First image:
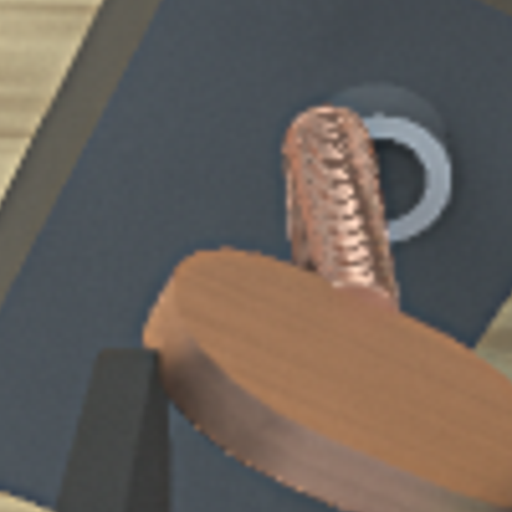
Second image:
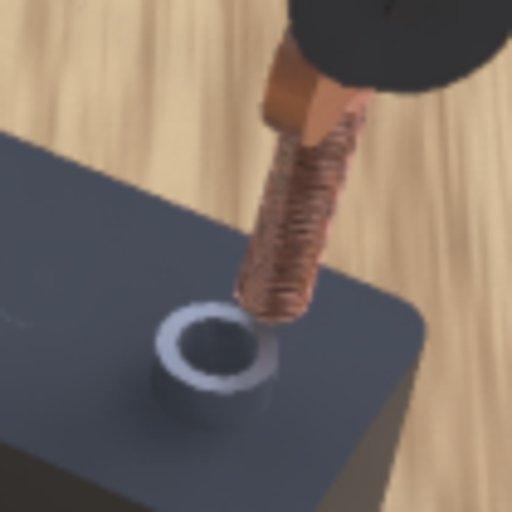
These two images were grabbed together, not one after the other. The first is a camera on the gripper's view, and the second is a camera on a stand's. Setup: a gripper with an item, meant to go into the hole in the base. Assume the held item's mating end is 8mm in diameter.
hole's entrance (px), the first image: [378, 181]
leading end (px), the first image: [327, 145]
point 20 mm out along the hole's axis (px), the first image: [386, 303]
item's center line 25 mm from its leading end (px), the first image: [345, 284]
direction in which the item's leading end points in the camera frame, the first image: [-0.07, -0.55, 0.83]
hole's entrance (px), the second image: [217, 346]
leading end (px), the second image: [270, 298]
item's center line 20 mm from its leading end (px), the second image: [311, 165]
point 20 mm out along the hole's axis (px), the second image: [242, 209]
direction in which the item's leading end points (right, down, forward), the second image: [-0.12, 0.60, 0.79]
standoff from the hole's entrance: 3.1 mm
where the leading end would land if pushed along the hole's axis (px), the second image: [266, 319]
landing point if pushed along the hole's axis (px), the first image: [327, 127]
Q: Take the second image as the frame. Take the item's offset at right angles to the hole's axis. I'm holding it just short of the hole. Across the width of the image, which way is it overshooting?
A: To the right.
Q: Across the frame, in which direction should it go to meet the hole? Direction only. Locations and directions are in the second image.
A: left
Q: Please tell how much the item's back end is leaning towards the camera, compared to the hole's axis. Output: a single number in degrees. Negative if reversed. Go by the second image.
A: 2
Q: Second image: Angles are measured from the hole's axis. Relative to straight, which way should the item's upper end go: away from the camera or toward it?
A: Its upper end should go away from the camera.
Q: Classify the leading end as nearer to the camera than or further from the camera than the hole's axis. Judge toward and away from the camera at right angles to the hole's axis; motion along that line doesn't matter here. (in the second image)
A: further
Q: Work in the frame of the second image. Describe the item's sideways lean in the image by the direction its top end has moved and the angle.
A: Right, 4°
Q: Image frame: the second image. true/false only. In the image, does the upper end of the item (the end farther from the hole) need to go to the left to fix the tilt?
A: true
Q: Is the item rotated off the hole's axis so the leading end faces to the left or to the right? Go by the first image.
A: left
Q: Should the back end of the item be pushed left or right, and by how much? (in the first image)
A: Left, 3°
